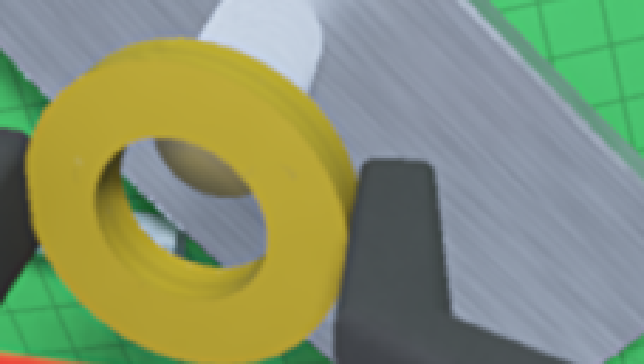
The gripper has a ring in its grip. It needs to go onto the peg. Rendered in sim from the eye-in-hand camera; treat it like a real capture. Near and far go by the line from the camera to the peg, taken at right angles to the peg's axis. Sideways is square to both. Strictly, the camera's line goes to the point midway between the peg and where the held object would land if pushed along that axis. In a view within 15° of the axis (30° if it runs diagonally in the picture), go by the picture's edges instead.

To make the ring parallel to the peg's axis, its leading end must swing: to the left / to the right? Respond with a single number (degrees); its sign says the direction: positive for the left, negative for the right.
8
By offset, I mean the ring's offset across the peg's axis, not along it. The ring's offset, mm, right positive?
0.8 mm
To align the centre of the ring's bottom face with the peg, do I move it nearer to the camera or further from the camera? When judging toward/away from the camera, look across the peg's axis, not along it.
nearer
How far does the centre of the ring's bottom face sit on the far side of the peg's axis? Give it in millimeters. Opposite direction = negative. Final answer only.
1.8
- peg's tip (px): (219, 136)
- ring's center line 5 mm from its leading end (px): (186, 212)
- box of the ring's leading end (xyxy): [55, 36, 361, 329]
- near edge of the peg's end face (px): (245, 79)
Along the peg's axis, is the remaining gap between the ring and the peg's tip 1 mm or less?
no
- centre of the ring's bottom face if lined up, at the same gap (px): (202, 175)
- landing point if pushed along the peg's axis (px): (220, 152)
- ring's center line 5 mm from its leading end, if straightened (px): (192, 214)
